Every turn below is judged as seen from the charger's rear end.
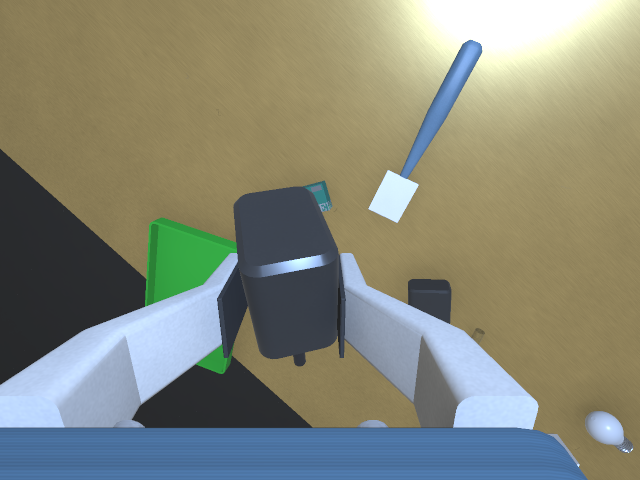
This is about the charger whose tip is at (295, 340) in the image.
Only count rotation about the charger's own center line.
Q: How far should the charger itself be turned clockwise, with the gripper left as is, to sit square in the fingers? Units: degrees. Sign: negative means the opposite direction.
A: +13.8
